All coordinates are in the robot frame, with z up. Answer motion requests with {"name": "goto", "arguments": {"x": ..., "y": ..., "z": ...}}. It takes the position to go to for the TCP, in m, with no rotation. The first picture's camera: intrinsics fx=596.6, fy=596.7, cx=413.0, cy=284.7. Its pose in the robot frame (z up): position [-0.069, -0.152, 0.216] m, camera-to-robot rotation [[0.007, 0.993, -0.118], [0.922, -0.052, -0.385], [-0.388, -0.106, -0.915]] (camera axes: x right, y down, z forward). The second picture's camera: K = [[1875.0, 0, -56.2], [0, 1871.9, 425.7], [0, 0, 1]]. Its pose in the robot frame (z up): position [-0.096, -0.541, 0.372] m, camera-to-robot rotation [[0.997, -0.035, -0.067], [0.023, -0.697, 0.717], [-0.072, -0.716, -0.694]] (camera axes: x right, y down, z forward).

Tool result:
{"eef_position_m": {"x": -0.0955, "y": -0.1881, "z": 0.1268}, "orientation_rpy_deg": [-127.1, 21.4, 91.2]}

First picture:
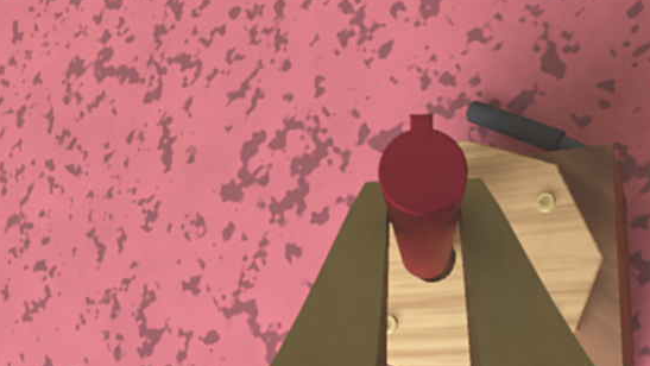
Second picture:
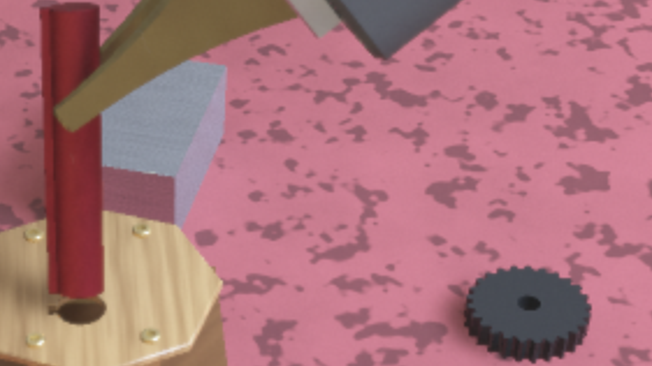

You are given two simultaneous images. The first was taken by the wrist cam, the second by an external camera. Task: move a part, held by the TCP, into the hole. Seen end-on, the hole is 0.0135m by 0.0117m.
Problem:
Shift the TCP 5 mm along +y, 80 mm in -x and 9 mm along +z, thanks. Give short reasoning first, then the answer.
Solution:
Now at {"x": -0.0955, "y": -0.1881, "z": 0.1268}
Move by {"x": -0.0800, "y": 0.0050, "z": 0.0090}
x: -0.0955 - 0.0800 = -0.1755
y: -0.1881 + 0.0050 = -0.1831
z: 0.1268 + 0.0090 = 0.1358
Answer: {"name": "goto", "arguments": {"x": -0.1755, "y": -0.1831, "z": 0.1358}}

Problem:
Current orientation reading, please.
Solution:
[-127.1, 21.4, 91.2]

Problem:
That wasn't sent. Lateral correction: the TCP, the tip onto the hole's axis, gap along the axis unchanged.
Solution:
{"name": "goto", "arguments": {"x": -0.0955, "y": -0.1881, "z": 0.1268}}
